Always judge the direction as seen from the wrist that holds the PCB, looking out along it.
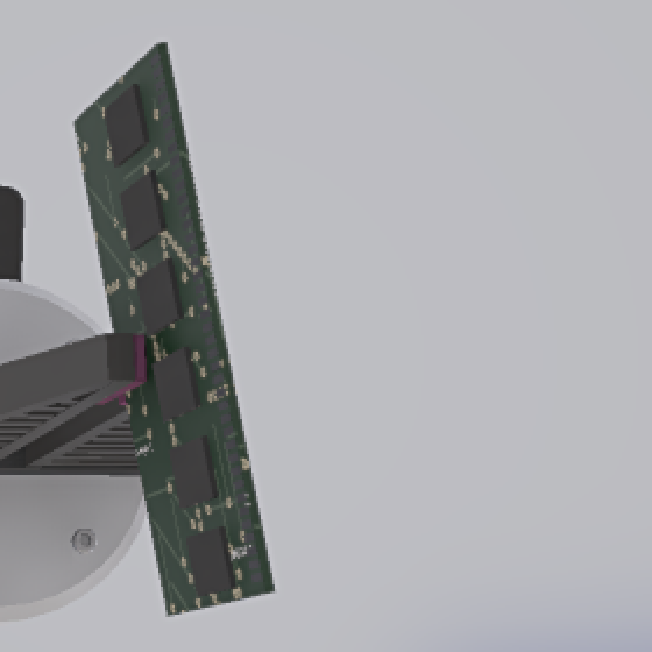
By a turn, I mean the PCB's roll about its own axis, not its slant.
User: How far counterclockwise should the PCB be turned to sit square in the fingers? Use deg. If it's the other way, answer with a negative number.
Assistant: 8.6
